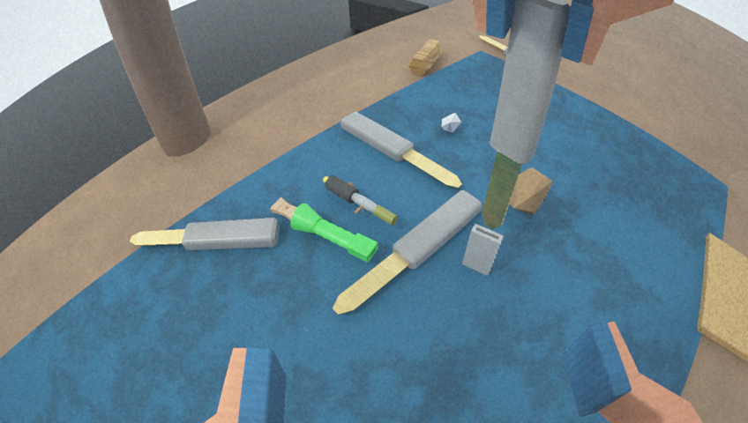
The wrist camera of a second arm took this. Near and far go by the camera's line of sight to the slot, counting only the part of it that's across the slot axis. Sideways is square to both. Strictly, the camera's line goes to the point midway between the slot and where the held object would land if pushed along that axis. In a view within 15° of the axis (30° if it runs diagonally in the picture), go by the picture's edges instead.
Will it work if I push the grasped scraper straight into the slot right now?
No. Twist the grasped scraper 14.6° counterclockwise, as seen from its rear end. Shift the grasped scraper 1.7 mm to the far side. Then guide it straight in.

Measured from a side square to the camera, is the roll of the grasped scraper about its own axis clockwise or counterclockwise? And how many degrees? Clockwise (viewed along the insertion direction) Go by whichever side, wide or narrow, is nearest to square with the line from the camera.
Clockwise, 22.0°

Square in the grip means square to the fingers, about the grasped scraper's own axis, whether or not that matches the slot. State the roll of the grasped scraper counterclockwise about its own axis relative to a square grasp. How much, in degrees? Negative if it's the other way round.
-14.6

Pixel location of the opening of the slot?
[487, 233]

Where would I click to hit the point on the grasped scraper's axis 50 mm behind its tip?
[509, 156]

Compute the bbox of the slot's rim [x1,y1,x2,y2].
[475, 227, 499, 239]

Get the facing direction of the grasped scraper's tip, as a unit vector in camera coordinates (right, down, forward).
[0.04, 0.66, 0.75]

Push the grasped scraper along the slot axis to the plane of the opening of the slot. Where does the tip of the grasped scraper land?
[486, 235]

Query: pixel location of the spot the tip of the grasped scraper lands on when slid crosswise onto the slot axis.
[490, 225]

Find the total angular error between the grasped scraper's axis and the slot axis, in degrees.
0.0°
